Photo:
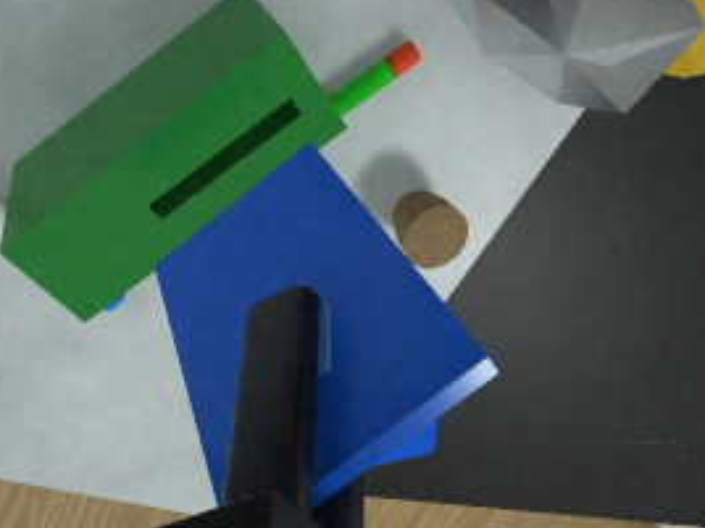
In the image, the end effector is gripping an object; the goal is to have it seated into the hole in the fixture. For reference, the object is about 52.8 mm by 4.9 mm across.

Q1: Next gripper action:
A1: Tilt the object's rear end 3° left, pivoting on its leading end. Move the object 2.1 mm right and 1.1 mm away from the camera. Then push it straight in.
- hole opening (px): (224, 160)
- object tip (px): (236, 210)
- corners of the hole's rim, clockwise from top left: (148, 206), (290, 98), (301, 114), (161, 219)
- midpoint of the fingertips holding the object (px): (306, 327)
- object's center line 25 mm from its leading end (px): (258, 254)
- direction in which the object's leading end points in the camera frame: [-0.33, -0.57, 0.75]
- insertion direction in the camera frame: [-0.29, -0.58, 0.76]
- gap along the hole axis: 35.2 mm
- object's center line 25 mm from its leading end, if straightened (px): (254, 256)
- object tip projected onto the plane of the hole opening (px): (216, 159)
